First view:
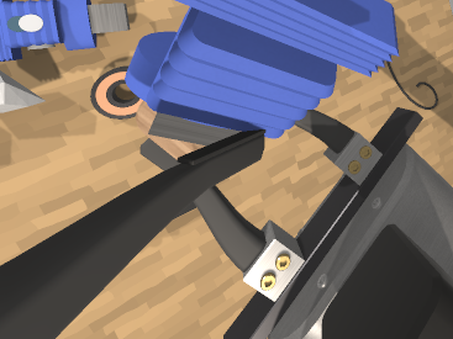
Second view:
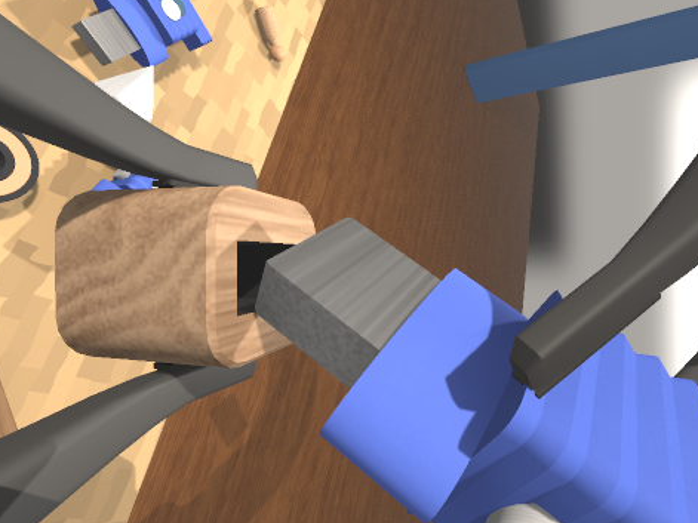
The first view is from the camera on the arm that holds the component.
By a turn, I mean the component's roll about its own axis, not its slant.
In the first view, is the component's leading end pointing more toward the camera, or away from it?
away
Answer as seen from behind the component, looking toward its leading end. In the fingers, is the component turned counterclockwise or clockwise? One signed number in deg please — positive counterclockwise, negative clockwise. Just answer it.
-28.6
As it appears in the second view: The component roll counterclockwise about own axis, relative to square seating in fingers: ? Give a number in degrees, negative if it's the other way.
-28.6
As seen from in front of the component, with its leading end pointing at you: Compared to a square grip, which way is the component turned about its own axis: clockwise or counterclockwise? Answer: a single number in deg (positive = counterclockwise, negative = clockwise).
28.6
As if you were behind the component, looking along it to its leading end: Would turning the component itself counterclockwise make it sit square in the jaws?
yes
